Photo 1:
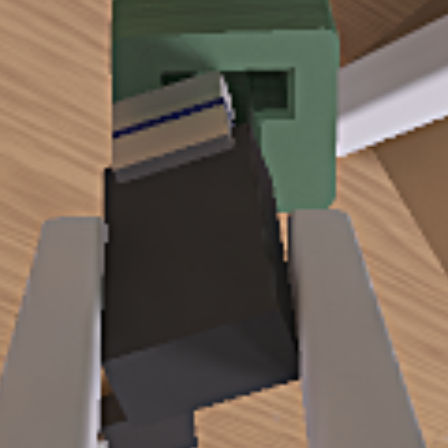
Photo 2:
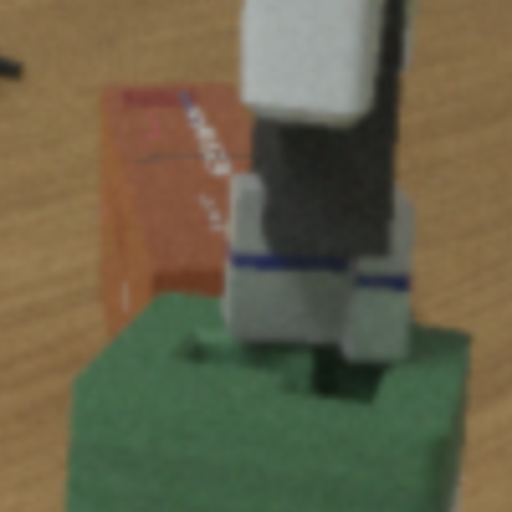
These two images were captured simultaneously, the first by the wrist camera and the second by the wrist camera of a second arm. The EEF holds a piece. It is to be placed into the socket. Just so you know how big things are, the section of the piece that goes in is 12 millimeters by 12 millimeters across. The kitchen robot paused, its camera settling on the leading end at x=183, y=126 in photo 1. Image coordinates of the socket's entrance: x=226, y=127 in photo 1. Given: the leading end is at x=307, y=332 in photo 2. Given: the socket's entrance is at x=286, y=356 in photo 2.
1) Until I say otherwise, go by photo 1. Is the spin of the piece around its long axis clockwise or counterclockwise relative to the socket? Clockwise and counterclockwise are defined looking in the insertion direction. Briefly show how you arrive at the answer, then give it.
Across its leading end, its midline runs from x=134, y=142 to x=233, y=110
Matched to the socket, that would run from x=131, y=129 to x=236, y=123
So it's rolled about 18° counterclockwise
Answer: counterclockwise

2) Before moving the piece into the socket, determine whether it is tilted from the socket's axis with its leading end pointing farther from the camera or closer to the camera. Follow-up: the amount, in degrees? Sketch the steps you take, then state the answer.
If it were straight, the piece would be seen about 39° from end-on
It's seen about 39° from end-on
Its rear end leans 39 - 39 = 0°
Answer: 0 degrees

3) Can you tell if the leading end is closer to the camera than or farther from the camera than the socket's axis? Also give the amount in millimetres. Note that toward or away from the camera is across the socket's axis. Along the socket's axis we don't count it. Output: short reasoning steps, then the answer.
Photo 1: leading end at x=183, y=126, socket at x=226, y=127
Photo 2: leading end at x=307, y=332, socket at x=286, y=356
Let g be the gap along the axis, d the offset away from photo 1's camera, and s the offset to the right in photo 1
s ≈ -4.6 mm
In photo 1 it looks -0.5 mm out along the axis: 0.63 g + 0.78 d + 0.02 s = -0.5
In photo 2 it looks 1.8 mm out along the axis: 0.95 g + 0.04 d - 0.3 s = 1.8
Solving: g = 0.5 mm, d = -0.9 mm
Answer: closer, 0.9 mm

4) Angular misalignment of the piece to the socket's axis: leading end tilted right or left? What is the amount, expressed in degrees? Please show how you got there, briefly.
Leading end at x=183, y=126
30 mm back along its center line: x=203, y=355
If it were straight, that would be at x=195, y=355
The difference has a component of 8.1 px right
At about 11.62 px/mm, that's 8.1 / 11.62 = 0.7 mm
Its rear end leans asin(0.7 / 30) = 1° that way, so its leading end points left
Answer: left, 1 degree
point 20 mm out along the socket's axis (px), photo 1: x=239, y=266
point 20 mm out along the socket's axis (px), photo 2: x=306, y=71
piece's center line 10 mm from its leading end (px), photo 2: x=316, y=195
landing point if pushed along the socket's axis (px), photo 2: x=307, y=339
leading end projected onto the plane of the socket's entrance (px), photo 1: x=183, y=123
